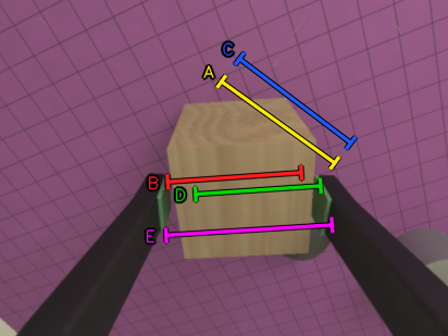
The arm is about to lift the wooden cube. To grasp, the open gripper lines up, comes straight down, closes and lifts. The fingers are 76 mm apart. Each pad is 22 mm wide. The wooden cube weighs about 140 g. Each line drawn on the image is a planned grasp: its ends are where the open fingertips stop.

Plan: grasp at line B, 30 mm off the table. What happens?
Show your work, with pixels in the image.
Open fingertips: (167, 181) and (301, 172)
Way in: clear.
The fingers overlap it by 32 mm from their tips.
Width at the pads: 61 mm
Once gripped, the pads press on it head-on.
Weight: about 140 g
Center of mass: (239, 170), 5 mm horizontally from the middle of where it's gripped
The pads can hold that.
Answer: It's held firmly, and lifts cleanly.
